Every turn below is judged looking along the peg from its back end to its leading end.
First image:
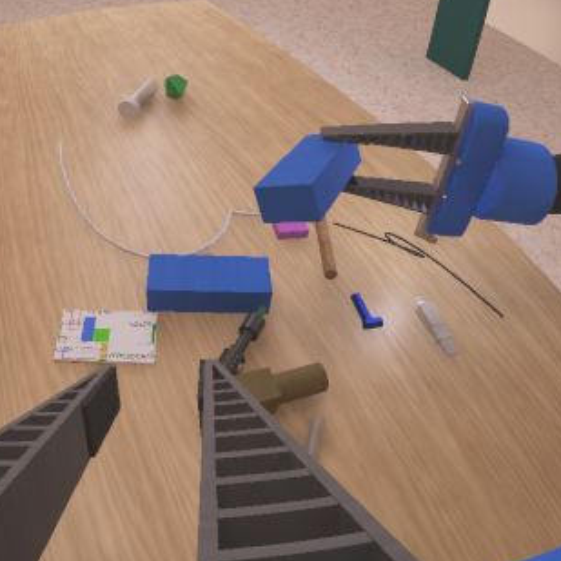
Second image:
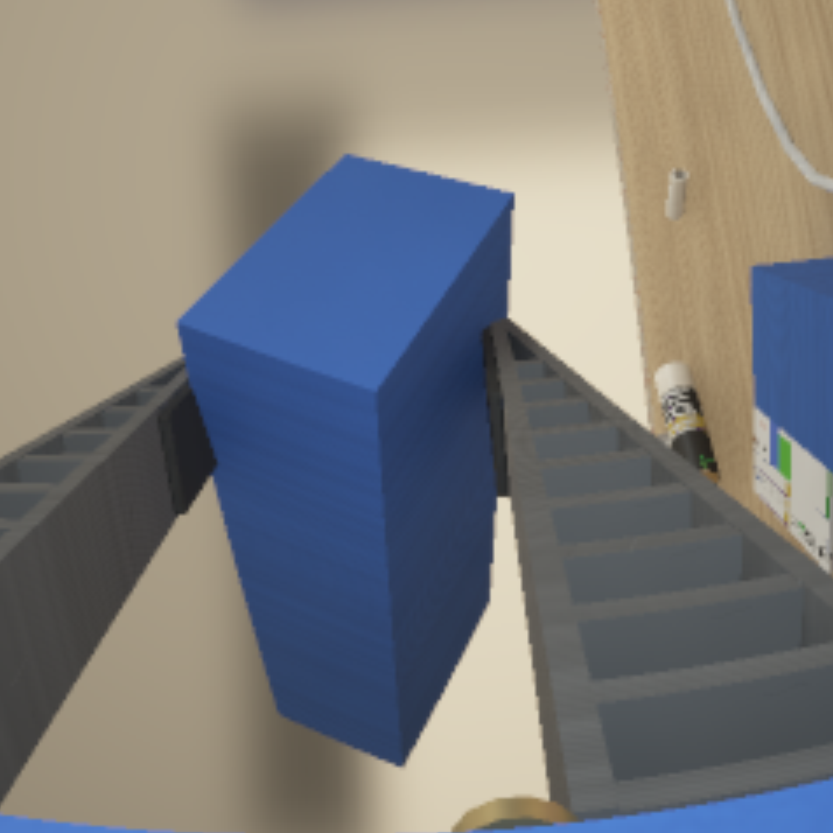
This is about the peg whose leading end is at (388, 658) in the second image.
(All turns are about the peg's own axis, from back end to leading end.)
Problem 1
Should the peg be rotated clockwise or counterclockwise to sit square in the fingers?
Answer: Counterclockwise
